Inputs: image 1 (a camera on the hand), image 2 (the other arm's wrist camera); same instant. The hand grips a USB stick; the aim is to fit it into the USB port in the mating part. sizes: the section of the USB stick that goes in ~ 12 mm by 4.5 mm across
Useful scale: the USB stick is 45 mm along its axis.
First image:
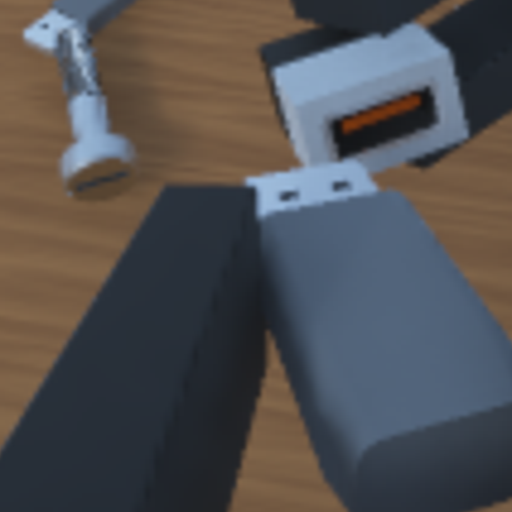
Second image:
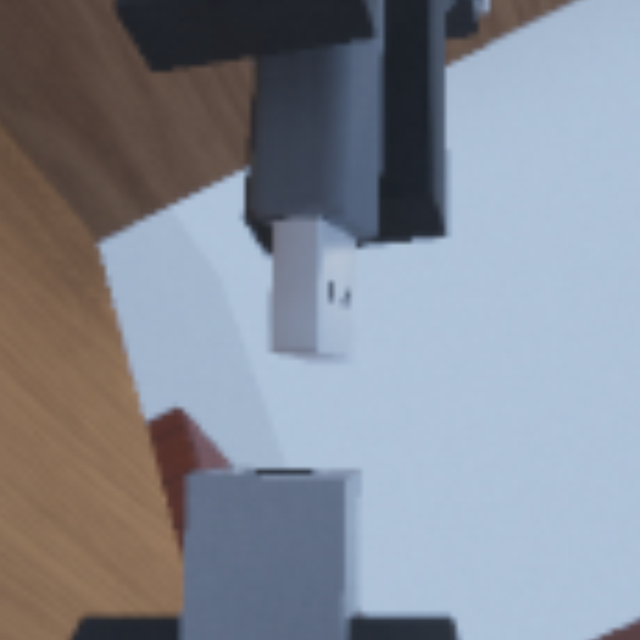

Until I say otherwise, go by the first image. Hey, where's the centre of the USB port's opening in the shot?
(385, 122)
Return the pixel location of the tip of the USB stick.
(302, 187)
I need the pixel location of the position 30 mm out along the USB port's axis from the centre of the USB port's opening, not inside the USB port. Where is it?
(481, 241)
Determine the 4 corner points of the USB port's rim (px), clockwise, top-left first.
(328, 121), (430, 84), (439, 123), (338, 160)
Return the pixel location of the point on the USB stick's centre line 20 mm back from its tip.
(354, 282)
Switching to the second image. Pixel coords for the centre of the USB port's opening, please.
(282, 471)
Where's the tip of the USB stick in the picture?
(313, 357)
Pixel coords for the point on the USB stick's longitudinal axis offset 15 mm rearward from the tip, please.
(317, 195)
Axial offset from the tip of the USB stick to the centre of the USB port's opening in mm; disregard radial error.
10 mm
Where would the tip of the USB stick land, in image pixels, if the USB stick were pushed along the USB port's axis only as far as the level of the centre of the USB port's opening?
(310, 468)
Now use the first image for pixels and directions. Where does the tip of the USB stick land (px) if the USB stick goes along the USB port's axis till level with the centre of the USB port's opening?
(282, 150)
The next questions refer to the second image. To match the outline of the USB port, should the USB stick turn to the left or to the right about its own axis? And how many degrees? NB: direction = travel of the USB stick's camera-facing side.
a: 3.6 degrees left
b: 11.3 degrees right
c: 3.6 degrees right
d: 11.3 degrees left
b
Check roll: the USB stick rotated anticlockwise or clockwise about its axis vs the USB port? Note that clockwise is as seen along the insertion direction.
clockwise
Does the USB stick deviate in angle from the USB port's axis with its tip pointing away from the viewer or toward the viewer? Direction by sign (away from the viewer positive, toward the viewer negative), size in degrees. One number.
0.0
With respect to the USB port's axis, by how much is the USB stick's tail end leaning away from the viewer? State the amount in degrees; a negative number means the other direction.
0.0
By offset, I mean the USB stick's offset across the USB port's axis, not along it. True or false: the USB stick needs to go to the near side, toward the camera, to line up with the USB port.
True
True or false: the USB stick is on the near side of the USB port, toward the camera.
False
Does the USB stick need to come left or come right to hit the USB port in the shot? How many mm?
Left, 2 mm
